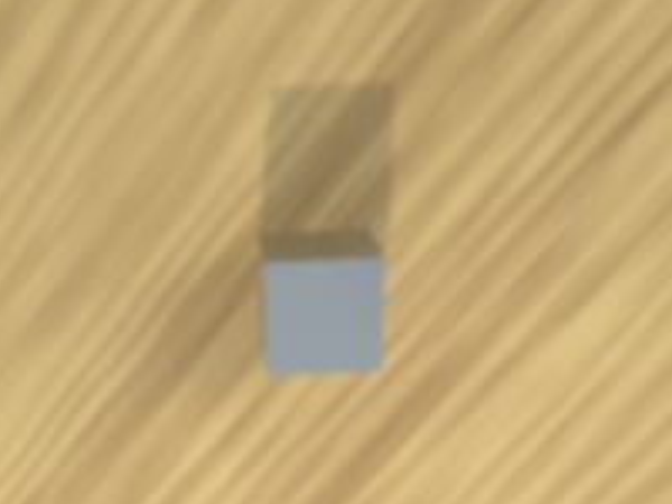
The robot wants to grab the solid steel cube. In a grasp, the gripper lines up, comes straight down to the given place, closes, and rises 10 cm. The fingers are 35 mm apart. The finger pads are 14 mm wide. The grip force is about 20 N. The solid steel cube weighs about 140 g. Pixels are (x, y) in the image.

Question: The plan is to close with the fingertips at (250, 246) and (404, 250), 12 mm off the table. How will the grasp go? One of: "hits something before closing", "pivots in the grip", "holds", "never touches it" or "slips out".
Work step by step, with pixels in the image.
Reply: Way in: clear.
The fingers overlap it by 14 mm from their tips.
Width at the pads: 25 mm
Once gripped, the pads press on it head-on.
Weight: about 140 g
Center of mass: (319, 301), 11 mm horizontally from the middle of where it's gripped
The pads can hold that.
Answer: holds
